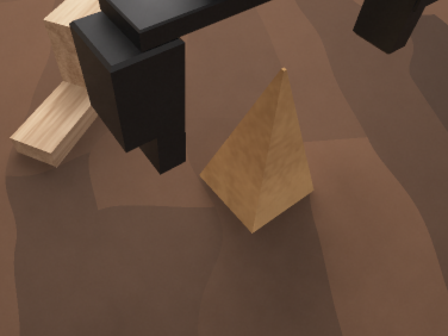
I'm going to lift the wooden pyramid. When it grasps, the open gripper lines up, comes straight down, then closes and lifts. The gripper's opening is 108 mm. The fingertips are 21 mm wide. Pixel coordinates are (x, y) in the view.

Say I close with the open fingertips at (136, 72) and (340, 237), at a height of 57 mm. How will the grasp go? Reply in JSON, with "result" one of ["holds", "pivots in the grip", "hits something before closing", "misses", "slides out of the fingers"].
{"result": "misses"}
